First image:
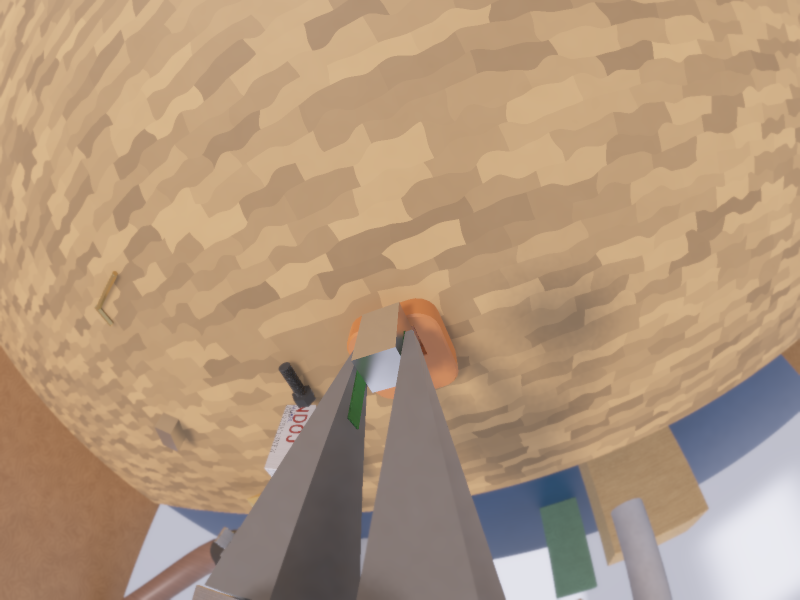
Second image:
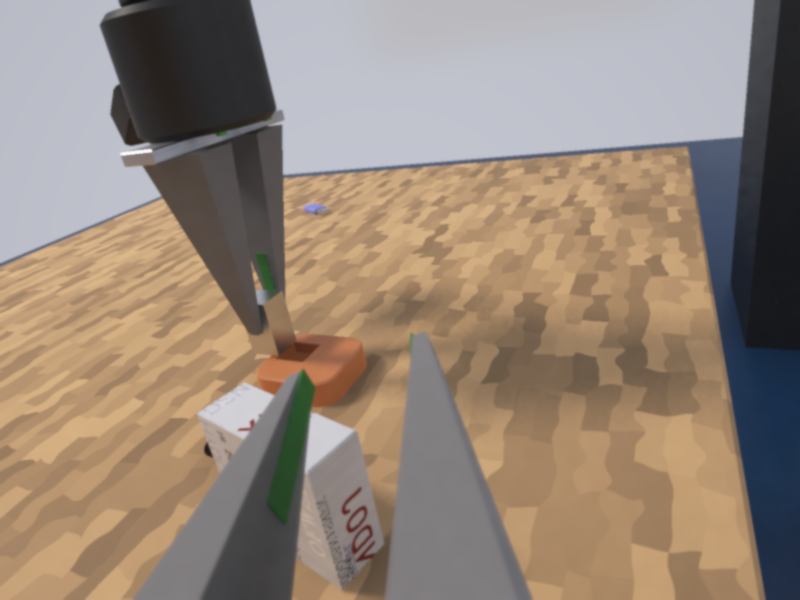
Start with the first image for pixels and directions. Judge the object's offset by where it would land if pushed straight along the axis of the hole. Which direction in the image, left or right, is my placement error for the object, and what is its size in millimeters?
Left, 7.2 mm
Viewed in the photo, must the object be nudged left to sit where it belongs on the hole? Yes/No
No
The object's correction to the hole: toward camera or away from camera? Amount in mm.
Away from camera, 13.6 mm.
